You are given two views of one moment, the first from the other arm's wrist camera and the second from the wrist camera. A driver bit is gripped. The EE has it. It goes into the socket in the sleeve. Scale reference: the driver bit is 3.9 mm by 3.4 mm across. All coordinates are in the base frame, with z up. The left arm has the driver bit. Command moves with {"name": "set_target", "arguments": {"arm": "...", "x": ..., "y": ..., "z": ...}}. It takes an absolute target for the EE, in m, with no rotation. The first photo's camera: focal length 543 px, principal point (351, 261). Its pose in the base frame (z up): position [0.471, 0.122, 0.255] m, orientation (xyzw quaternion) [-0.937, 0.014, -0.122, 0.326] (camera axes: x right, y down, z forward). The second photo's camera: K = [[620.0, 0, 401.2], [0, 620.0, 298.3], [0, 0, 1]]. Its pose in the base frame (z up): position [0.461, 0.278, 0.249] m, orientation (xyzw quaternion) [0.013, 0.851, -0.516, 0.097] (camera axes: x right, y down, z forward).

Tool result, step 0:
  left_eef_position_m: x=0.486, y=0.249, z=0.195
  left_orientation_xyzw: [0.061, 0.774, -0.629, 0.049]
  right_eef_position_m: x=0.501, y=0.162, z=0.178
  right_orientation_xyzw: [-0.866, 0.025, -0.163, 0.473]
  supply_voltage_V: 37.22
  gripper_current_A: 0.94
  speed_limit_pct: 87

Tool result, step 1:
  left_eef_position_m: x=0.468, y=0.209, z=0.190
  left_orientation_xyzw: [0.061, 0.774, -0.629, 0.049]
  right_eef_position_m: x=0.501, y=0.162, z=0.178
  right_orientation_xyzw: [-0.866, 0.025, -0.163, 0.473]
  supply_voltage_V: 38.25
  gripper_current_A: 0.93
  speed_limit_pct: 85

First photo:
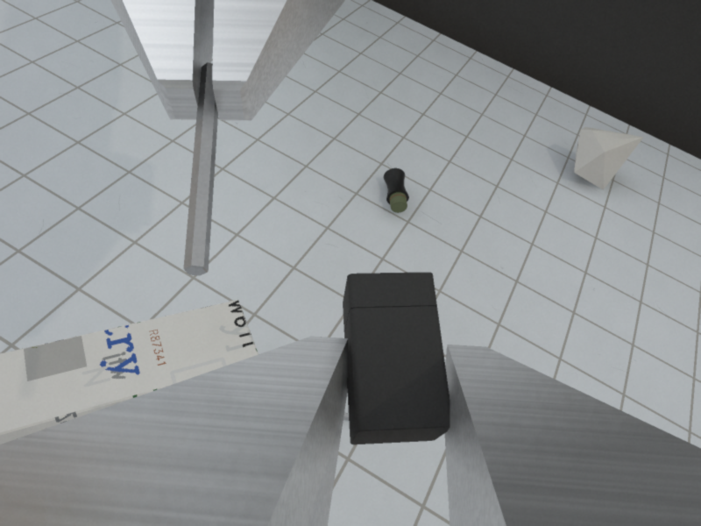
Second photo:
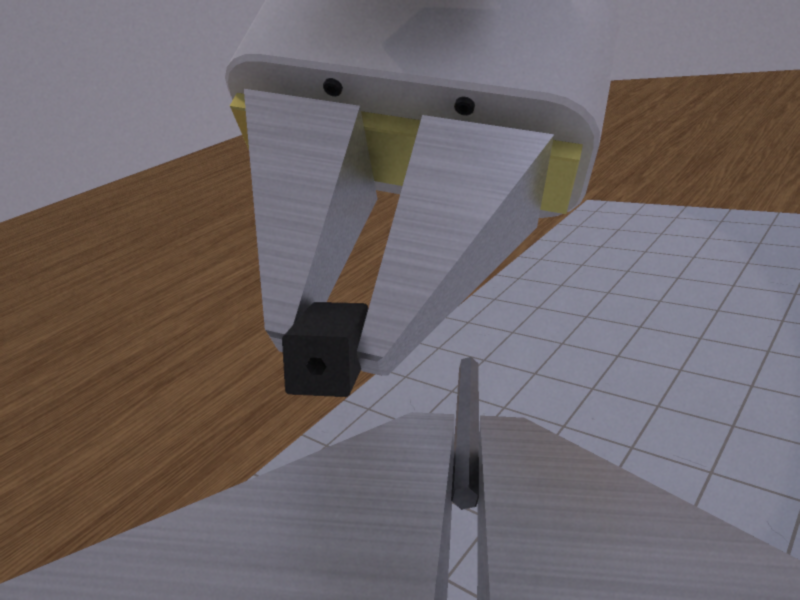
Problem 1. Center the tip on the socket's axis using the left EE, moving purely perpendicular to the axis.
{"name": "set_target", "arguments": {"arm": "left", "x": 0.499, "y": 0.209, "z": 0.192}}
